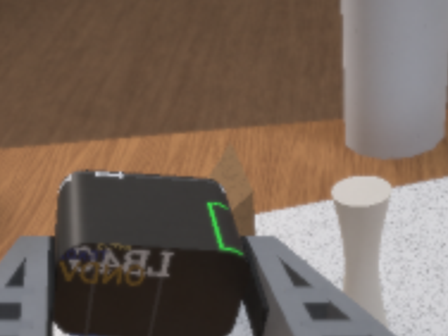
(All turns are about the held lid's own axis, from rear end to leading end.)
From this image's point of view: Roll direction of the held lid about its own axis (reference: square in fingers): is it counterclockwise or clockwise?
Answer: clockwise
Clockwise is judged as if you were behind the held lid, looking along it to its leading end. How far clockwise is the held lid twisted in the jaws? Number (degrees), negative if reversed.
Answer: 4
